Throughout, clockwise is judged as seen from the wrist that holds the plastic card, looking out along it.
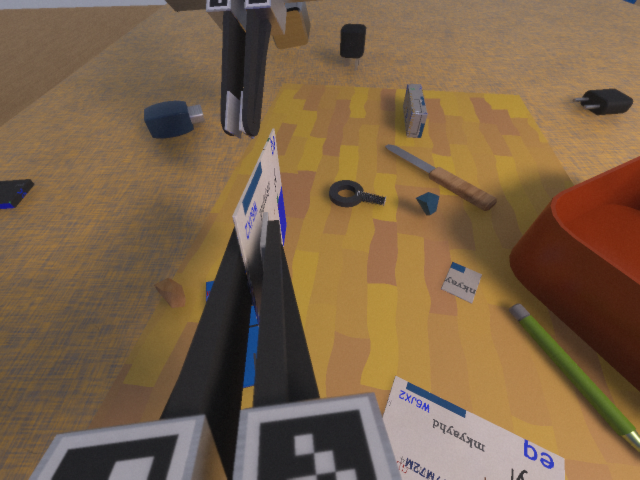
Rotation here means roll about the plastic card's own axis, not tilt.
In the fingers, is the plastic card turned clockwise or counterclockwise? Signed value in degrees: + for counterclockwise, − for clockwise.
2

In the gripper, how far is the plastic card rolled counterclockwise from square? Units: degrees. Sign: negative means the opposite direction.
2
